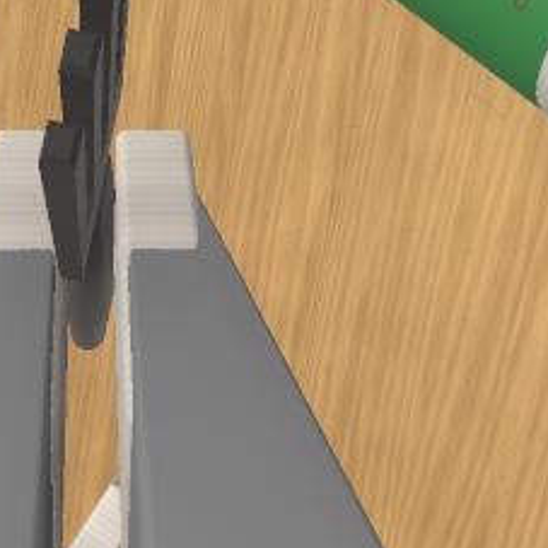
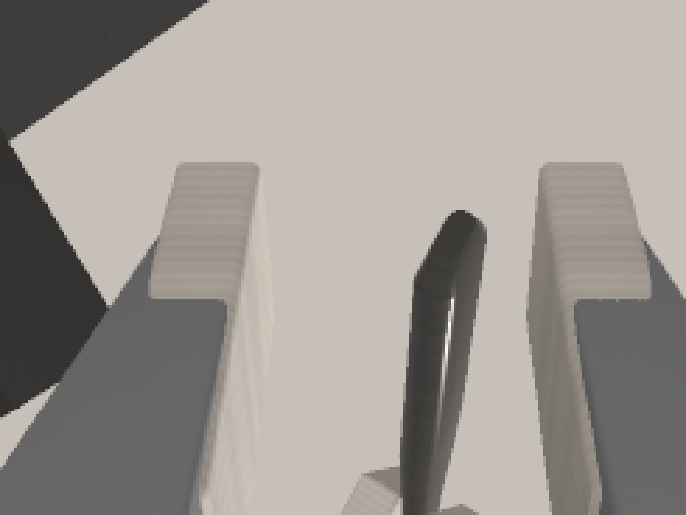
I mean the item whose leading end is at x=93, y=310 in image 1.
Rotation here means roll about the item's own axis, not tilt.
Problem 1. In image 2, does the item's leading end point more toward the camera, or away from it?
toward
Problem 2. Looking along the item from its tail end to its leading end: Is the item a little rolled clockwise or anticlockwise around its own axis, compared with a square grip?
clockwise
